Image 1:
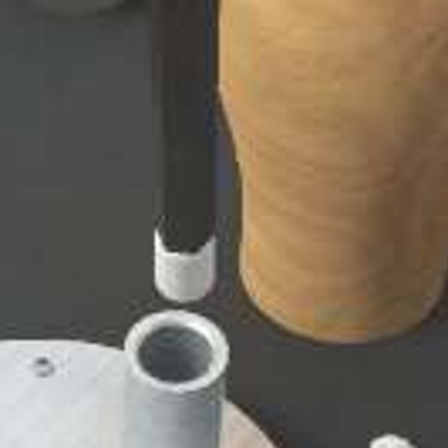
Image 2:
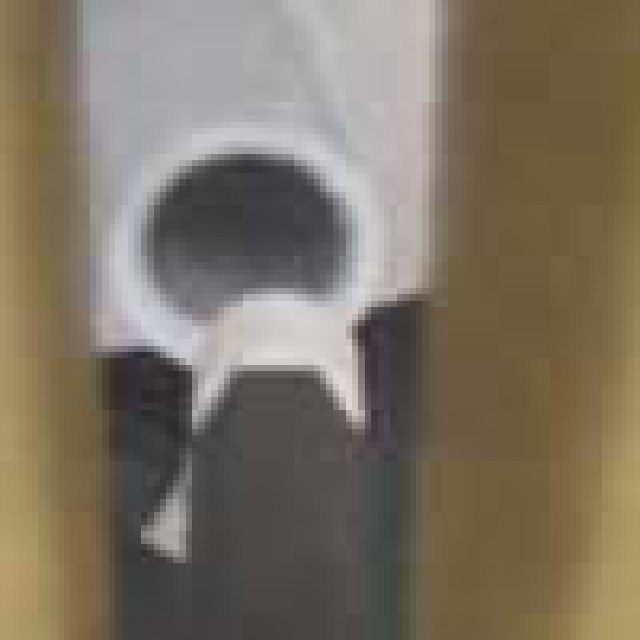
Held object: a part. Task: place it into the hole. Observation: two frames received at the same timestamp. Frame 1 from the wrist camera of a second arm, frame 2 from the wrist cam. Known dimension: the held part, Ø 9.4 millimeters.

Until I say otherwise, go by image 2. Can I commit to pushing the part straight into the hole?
No. Tilt the part's tail end 5° right and 7° away from the camera, pivoting on its leading end. Then guide it straight in.
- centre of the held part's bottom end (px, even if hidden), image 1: (184, 280)
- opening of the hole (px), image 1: (176, 350)
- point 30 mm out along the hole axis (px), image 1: (182, 229)
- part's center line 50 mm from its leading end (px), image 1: (184, 81)
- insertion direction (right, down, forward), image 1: [0.02, 0.61, 0.80]
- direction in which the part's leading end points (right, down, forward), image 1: [0.07, 0.49, 0.87]
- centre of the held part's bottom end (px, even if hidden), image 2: (277, 361)
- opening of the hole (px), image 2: (246, 249)
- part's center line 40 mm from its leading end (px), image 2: (275, 603)
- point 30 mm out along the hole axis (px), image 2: (307, 428)
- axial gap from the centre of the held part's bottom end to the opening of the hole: 17.9 mm
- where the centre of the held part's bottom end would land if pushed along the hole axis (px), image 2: (243, 260)
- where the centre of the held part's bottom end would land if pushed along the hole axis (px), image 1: (180, 350)
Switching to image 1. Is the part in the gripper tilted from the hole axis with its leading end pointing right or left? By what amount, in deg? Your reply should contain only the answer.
right, 2°
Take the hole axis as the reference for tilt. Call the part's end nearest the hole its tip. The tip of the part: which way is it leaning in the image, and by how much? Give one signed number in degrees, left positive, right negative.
-2°
